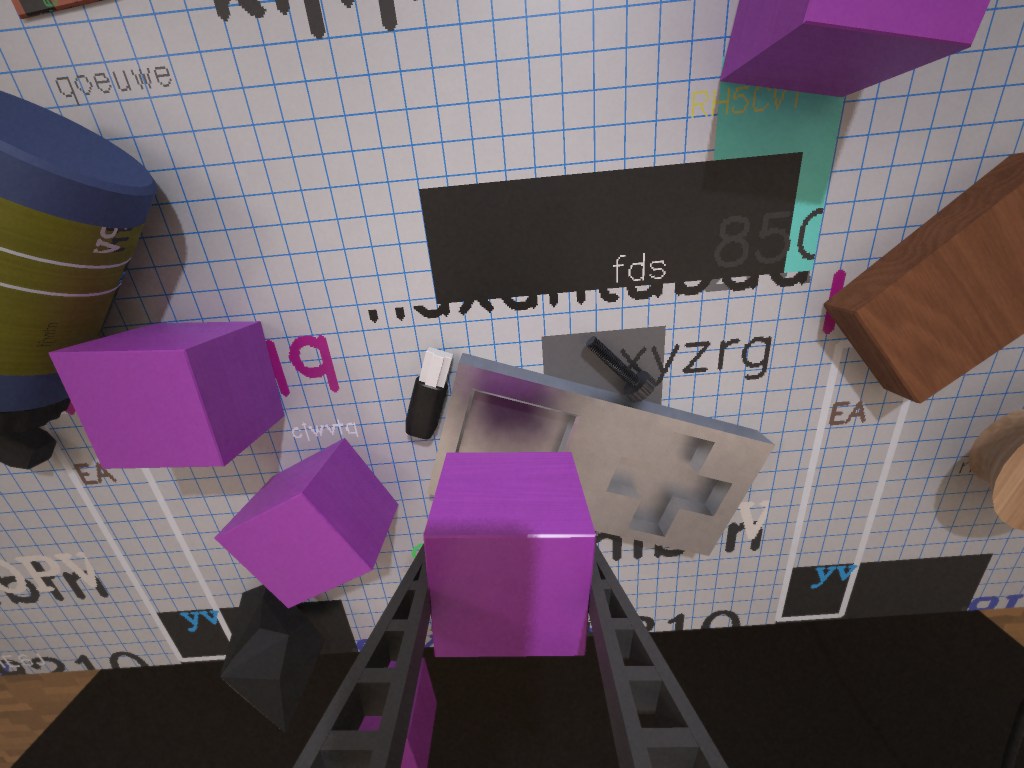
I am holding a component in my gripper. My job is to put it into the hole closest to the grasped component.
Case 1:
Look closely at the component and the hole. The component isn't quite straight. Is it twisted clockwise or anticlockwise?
anticlockwise
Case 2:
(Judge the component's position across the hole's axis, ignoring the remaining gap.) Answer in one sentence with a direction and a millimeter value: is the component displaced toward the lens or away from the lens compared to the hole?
It is displaced 5.2 mm away from the lens.
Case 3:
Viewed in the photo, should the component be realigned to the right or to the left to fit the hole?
Right
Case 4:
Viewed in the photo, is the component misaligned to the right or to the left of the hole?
Left
